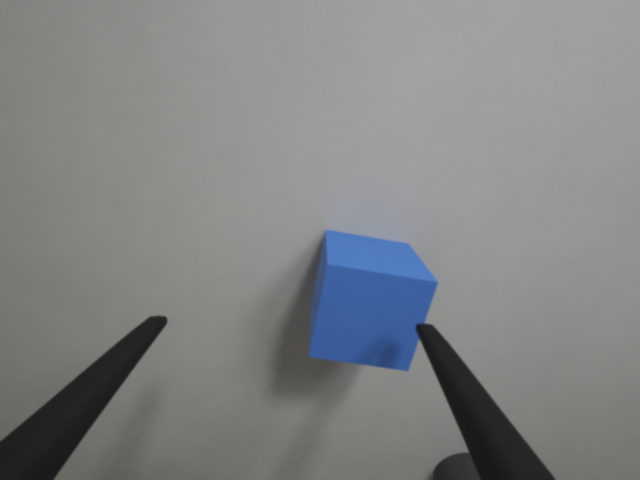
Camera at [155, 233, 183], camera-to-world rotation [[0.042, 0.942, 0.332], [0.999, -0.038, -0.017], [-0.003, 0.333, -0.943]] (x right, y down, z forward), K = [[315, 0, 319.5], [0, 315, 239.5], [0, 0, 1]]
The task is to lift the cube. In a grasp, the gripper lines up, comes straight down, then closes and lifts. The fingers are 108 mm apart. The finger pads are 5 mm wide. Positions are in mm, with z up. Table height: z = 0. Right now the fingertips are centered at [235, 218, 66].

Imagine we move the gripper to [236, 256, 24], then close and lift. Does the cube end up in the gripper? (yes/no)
yes
